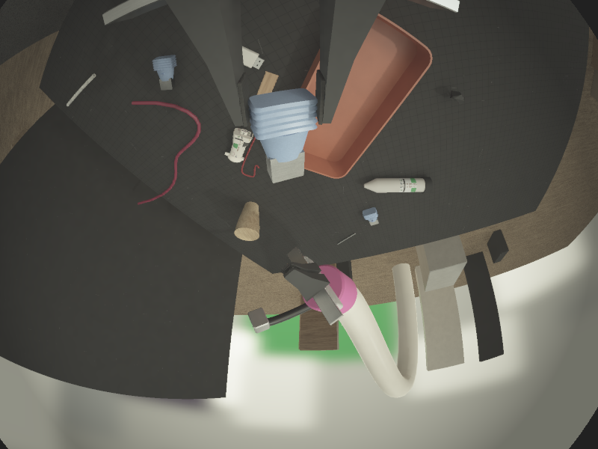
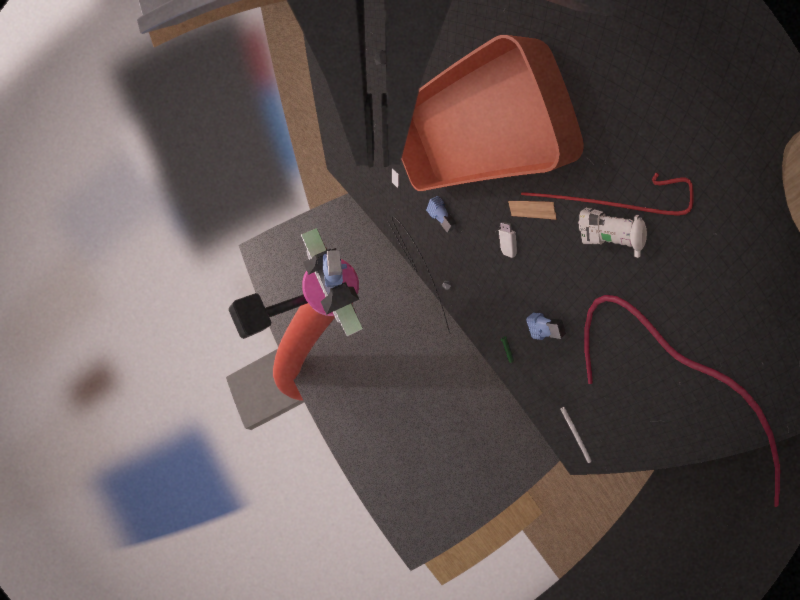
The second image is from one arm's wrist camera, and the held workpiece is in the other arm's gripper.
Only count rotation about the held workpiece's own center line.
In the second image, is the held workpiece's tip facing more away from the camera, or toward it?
toward

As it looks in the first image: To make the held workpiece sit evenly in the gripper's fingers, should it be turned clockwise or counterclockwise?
clockwise
